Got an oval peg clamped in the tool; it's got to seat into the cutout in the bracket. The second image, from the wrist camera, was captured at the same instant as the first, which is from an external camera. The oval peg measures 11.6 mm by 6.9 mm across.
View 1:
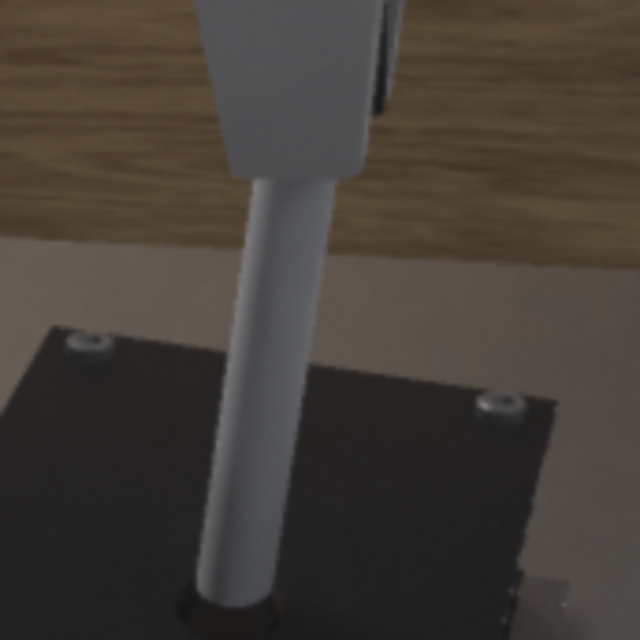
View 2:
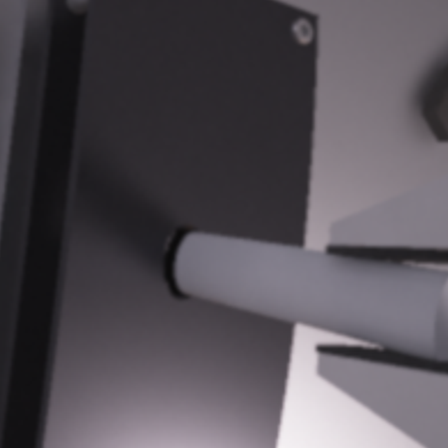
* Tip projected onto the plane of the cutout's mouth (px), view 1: (231, 605)
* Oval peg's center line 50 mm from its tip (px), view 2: (385, 304)
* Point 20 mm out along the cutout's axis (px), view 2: (248, 265)
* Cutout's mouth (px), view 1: (230, 605)

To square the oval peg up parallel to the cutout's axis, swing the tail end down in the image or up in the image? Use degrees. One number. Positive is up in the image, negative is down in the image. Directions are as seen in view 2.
+5
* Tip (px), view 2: (191, 263)
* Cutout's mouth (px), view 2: (184, 262)
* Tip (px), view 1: (234, 581)
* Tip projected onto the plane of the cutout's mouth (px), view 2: (184, 262)
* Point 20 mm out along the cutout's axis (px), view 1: (256, 414)

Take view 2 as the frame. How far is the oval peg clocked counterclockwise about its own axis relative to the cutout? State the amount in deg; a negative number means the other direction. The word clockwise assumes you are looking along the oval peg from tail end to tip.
+1

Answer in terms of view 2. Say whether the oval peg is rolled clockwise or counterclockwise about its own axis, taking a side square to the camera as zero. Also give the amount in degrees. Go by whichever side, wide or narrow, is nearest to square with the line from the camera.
Counterclockwise, 4°
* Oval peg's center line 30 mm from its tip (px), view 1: (280, 276)

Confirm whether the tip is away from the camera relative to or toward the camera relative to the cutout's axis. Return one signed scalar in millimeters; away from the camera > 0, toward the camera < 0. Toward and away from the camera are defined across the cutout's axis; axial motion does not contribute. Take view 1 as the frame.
+0.1

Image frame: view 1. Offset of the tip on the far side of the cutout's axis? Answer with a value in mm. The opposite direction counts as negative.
+0.1
